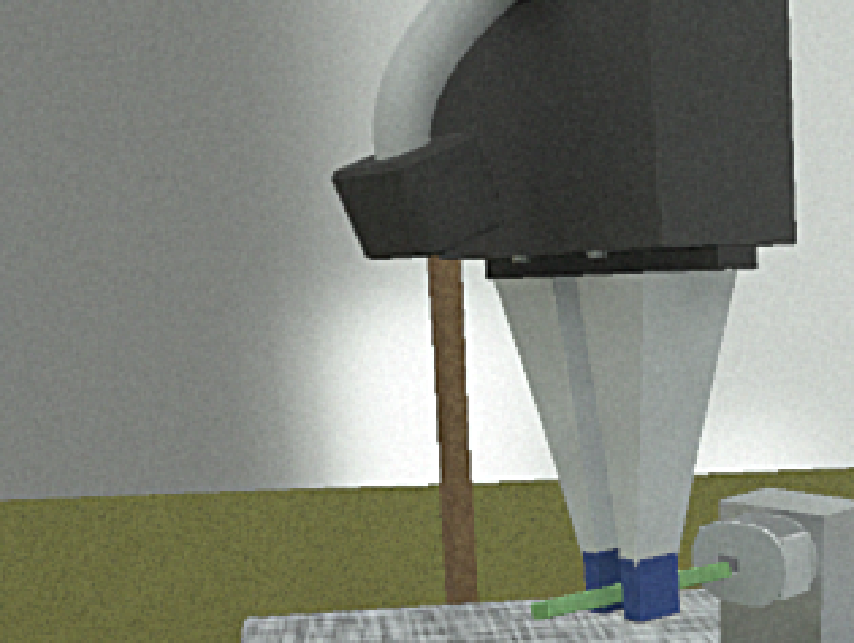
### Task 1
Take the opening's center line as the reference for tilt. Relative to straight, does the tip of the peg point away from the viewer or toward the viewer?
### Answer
toward

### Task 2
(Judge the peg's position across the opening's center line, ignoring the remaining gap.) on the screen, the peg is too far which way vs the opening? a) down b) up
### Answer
a

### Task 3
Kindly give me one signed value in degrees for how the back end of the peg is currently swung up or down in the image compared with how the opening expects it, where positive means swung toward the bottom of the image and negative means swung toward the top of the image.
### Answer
-4°

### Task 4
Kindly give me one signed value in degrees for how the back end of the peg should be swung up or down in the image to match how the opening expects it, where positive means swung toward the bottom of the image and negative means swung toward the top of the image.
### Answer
+4°

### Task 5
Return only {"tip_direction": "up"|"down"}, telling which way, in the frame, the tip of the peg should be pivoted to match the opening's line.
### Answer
{"tip_direction": "up"}
